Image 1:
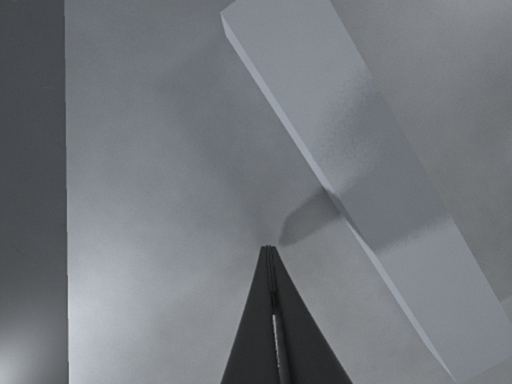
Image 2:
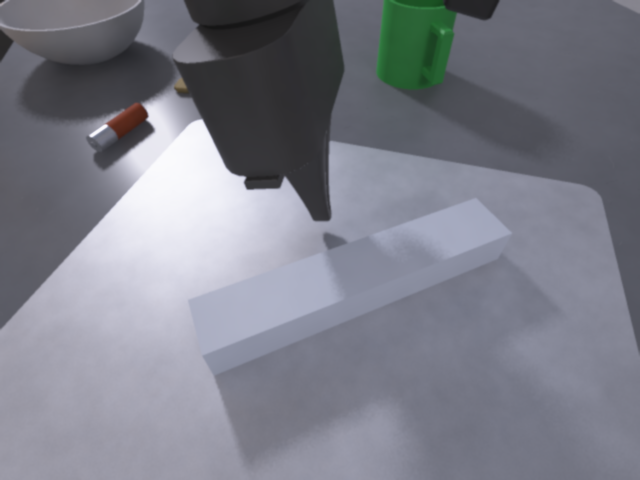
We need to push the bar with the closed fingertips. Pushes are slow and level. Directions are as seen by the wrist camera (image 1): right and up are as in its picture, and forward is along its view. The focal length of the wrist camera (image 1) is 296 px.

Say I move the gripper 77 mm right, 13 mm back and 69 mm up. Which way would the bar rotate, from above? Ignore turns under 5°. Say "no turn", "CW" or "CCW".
CW
